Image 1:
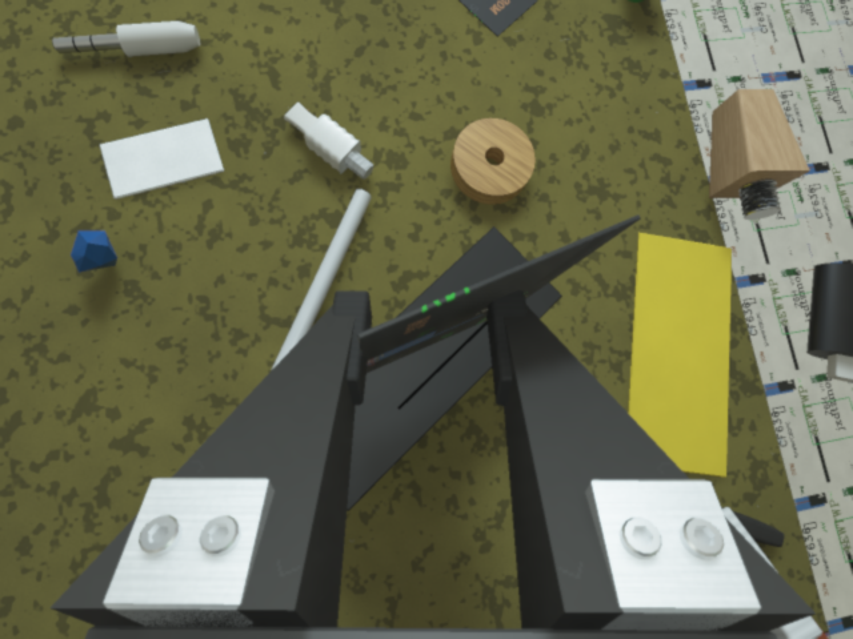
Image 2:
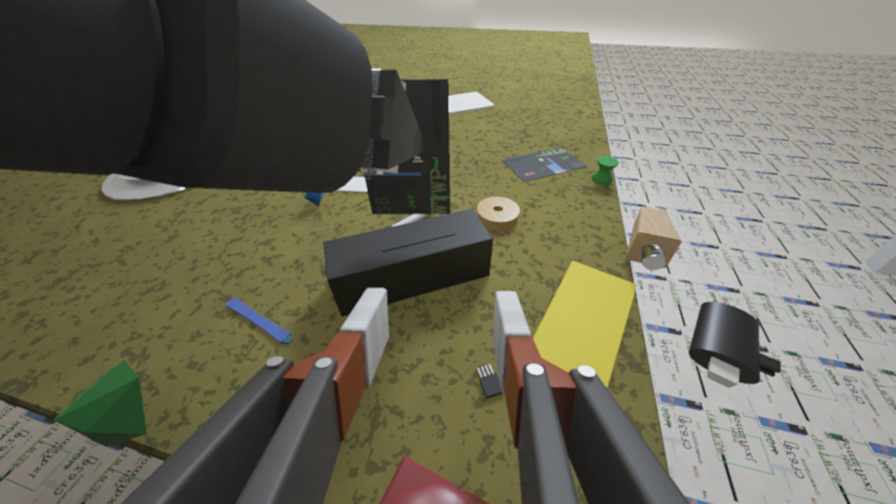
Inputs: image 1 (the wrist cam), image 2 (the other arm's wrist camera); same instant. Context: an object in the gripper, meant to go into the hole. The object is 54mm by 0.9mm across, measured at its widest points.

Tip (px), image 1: (438, 340)
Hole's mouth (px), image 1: (449, 358)
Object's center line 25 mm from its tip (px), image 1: (449, 329)
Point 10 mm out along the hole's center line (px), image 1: (453, 356)
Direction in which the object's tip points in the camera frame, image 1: [-0.10, 0.16, 0.98]
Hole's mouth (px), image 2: (419, 242)
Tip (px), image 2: (411, 214)
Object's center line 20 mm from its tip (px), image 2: (408, 189)
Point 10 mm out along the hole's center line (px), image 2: (418, 232)
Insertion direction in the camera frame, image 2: [0.01, 0.74, 0.68]
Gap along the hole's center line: 20.4 mm
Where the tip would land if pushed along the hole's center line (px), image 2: (413, 236)
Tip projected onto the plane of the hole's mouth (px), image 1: (431, 347)
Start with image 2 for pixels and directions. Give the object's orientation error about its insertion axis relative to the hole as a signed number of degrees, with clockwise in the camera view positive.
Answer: 20°
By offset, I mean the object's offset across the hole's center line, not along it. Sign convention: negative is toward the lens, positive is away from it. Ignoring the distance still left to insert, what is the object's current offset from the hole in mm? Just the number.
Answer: 7.4
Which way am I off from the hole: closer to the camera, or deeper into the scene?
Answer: Deeper into the scene.
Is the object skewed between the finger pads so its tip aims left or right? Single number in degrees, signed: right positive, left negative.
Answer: -7
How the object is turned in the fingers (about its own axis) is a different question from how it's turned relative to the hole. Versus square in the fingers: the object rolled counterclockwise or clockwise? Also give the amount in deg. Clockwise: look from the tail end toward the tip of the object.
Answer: 25 degrees counterclockwise
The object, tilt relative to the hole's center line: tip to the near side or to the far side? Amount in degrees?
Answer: 0 degrees
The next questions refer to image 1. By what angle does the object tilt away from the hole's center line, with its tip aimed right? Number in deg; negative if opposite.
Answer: 0
